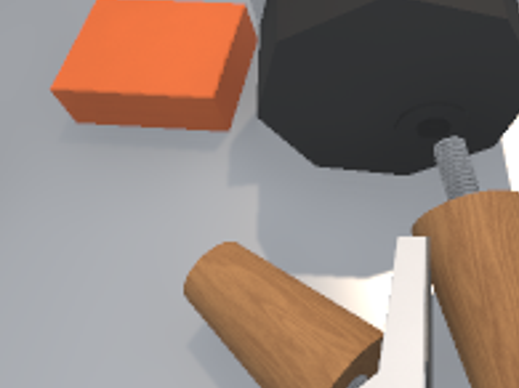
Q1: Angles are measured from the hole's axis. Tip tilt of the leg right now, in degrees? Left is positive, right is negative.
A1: +7°
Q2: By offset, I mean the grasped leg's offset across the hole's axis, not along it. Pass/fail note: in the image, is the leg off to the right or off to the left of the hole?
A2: Off to the right
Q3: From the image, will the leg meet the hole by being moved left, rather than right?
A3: Yes
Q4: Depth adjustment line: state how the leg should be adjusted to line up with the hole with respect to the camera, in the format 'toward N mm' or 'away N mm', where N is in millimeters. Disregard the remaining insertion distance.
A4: away 5.2 mm
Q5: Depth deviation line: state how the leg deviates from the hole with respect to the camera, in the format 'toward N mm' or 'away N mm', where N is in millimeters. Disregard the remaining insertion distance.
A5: toward 5.2 mm
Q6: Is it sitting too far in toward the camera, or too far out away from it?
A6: Too far in toward the camera
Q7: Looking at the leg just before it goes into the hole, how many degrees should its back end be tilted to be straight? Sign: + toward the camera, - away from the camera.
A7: +6°
